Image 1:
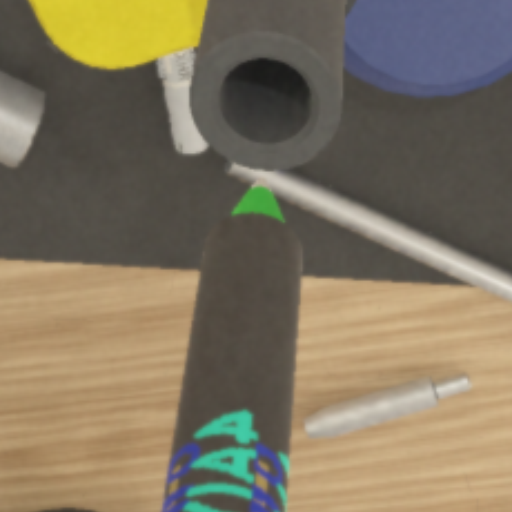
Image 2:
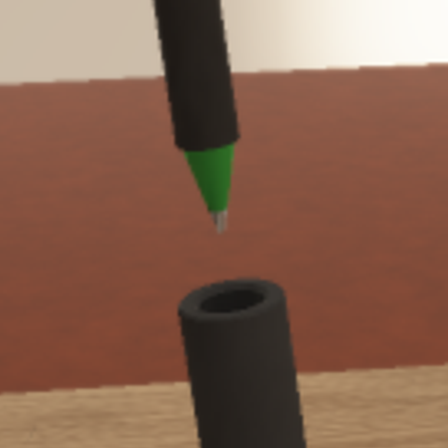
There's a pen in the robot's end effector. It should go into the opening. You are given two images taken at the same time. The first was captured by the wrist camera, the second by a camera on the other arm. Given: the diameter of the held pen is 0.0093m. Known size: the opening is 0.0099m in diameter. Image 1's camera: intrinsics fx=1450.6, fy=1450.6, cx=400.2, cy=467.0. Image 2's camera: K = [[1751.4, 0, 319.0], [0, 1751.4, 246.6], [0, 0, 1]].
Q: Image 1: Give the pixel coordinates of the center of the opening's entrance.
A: (265, 105)

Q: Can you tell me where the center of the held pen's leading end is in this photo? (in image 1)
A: (261, 181)

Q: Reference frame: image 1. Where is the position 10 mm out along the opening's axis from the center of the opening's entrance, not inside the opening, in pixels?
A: (259, 152)

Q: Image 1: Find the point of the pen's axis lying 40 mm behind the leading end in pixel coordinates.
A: (232, 434)

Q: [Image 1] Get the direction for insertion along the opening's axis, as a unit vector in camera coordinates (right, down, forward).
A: [-0.01, -0.66, 0.75]

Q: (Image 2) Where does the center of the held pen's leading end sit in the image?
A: (221, 231)

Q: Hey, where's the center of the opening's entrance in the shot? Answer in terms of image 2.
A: (231, 297)

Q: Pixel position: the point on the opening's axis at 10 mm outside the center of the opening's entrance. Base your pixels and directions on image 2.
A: (221, 235)

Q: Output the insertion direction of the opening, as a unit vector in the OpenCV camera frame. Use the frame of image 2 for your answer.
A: [0.12, 0.93, 0.34]

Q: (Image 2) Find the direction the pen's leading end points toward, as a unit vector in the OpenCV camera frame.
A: [0.12, 0.93, 0.33]

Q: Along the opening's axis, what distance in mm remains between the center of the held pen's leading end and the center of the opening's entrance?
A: 11.4 mm

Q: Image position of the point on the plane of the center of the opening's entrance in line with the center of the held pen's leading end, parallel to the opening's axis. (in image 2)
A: (232, 303)

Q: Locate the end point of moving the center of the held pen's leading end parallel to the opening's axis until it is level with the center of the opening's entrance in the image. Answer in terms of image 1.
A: (268, 126)

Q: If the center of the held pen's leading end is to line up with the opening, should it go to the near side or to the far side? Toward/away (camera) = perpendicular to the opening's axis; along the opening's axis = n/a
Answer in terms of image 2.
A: far side

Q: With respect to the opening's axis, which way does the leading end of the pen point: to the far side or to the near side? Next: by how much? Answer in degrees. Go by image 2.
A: 0°

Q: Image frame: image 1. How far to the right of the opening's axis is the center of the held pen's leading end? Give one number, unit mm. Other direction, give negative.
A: 0.6
